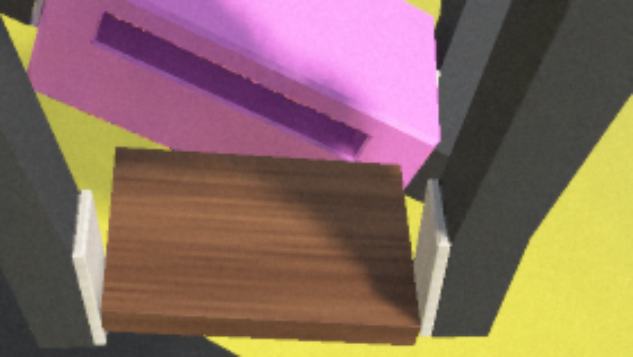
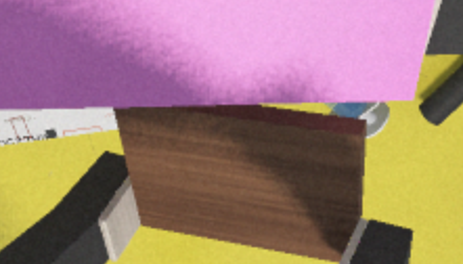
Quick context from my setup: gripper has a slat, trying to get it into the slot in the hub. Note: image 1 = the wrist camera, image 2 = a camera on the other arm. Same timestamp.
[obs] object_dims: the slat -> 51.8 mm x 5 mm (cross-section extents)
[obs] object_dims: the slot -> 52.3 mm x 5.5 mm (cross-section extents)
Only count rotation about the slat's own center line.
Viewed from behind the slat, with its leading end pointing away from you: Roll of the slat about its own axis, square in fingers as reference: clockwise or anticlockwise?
Clockwise
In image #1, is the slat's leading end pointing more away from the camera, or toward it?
Away
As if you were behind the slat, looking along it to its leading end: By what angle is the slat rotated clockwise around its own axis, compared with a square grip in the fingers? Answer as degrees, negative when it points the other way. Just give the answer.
6
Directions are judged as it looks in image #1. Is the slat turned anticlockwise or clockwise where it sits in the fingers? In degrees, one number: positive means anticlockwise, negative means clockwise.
-6
